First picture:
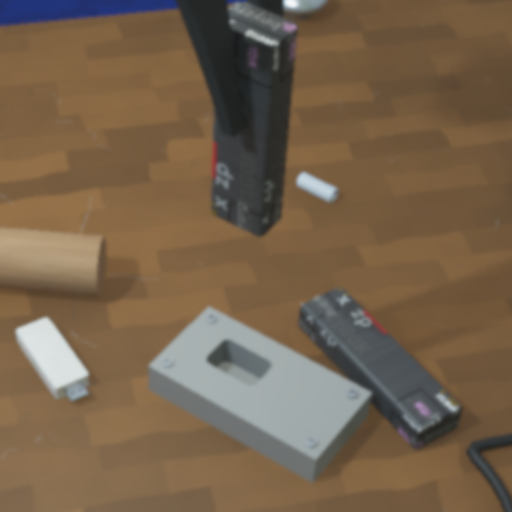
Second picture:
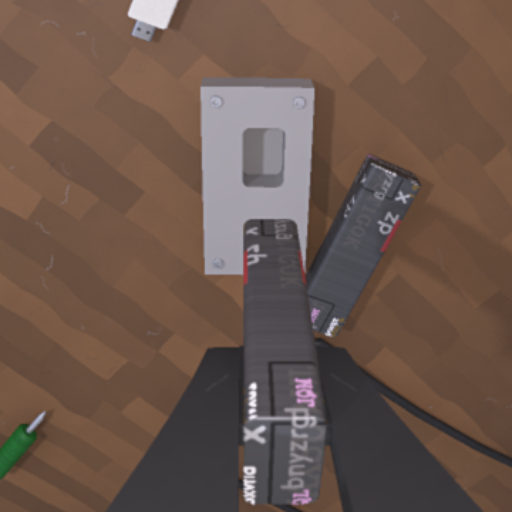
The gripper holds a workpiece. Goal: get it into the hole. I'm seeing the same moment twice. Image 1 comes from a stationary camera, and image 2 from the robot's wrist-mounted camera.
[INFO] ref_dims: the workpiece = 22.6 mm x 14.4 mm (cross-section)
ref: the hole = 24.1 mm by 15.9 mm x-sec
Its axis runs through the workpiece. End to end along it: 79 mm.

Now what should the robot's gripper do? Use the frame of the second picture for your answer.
It's lined up and straight, so push it straight in.

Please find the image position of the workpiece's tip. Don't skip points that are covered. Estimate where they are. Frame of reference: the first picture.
(246, 215)

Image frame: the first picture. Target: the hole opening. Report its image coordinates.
(239, 362)

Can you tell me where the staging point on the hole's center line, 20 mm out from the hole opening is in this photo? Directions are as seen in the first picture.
(241, 327)

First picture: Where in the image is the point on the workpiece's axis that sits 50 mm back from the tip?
(252, 99)

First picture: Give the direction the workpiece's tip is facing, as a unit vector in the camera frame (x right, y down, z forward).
[-0.03, 0.67, 0.75]

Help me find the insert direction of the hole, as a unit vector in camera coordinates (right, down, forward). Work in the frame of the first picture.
[-0.03, 0.67, 0.75]

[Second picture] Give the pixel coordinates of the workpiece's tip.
(269, 255)

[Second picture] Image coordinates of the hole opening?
(263, 158)

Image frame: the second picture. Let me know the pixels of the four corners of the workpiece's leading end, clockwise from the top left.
(243, 218), (297, 218), (294, 291), (243, 291)

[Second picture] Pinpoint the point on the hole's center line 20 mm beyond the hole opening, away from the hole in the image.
(265, 177)

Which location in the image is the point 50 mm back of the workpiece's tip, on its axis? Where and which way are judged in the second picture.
(277, 367)

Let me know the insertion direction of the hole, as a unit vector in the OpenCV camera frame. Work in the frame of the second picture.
[0.00, -0.58, 0.81]

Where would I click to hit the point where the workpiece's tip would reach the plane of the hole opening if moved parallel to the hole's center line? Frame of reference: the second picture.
(262, 157)

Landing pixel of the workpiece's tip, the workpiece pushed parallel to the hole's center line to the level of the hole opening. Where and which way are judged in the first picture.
(237, 362)
